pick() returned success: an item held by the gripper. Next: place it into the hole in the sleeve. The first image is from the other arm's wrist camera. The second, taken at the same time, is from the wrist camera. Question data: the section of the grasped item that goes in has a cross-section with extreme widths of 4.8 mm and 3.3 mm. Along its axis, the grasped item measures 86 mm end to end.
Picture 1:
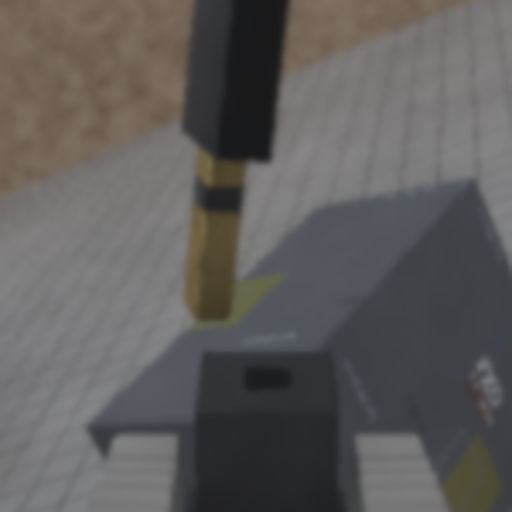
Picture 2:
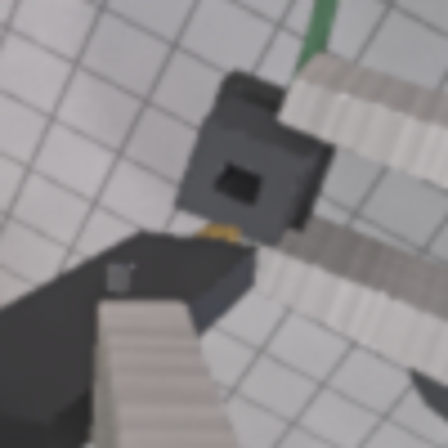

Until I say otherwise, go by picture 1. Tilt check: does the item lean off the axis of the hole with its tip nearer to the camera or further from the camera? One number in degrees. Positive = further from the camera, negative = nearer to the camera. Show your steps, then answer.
Tip at (206, 313)
20 mm back along its center line: (231, 68)
If it were straight, that would be at (203, 68)
The difference has a component of 1.2 px further from the camera
At about 1.77 px/mm, that's 1.2 / 1.77 = 0.7 mm
Its tail end leans asin(0.7 / 20) = 2° that way, so its tip points nearer to the camera
Final answer: -2

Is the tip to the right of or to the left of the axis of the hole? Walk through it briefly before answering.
Tip at (206, 313), hole at (266, 377)
Gap along the axis ≈ 6.0 mm
Pushed straight in, it lands at (207, 381)
Its miss has a component of 59.2 px to the left
Scale that way ≈ 12.01 px/mm
Offset = 59.2 / 12.01 = 4.9 mm
Final answer: Left

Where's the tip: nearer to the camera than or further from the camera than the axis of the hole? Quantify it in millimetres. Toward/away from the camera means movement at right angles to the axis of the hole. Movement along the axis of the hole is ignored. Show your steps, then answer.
Picture 1: tip at (206, 313), hole at (266, 377)
Picture 2: tip at (222, 238), hole at (238, 183)
Let g be the gap along the axis, d the offset away from picture 1's camera, and s the offset to the right in picture 1
s ≈ -4.9 mm
In picture 1 it looks 5.1 mm out along the axis: 0.92 g + 0.38 d + 0.01 s = 5.1
In picture 2 it looks 2.6 mm across the axis (right is positive): -0.94 d - 0.35 s = 2.6
Solving: g = 6.0 mm, d = -0.9 mm
Final answer: 0.9 mm nearer

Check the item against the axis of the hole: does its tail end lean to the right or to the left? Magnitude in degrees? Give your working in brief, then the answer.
Tip at (206, 313)
20 mm back along its center line: (231, 68)
If it were straight, that would be at (203, 68)
The difference has a component of 28.7 px to the right
At about 12.98 px/mm, that's 28.7 / 12.98 = 2.2 mm
Its tail end leans asin(2.2 / 20) = 6° that way, so its tip points to the left
Final answer: 6° right

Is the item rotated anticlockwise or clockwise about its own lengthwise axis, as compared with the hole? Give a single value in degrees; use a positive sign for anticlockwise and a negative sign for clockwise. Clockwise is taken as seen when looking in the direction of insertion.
15

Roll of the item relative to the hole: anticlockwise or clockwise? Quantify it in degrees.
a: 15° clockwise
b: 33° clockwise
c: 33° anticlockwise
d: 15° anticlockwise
d
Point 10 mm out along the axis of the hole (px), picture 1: (266, 262)
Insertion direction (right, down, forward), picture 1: [0.00, 0.94, 0.33]
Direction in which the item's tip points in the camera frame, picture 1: [-0.11, 0.95, 0.30]
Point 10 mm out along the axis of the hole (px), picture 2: (221, 204)
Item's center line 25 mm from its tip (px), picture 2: (171, 275)
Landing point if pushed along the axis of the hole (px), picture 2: (233, 225)

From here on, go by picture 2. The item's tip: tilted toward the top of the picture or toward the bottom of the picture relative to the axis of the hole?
Down

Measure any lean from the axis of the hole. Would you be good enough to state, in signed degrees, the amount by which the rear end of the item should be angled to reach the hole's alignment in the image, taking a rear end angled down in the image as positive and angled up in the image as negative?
+7°
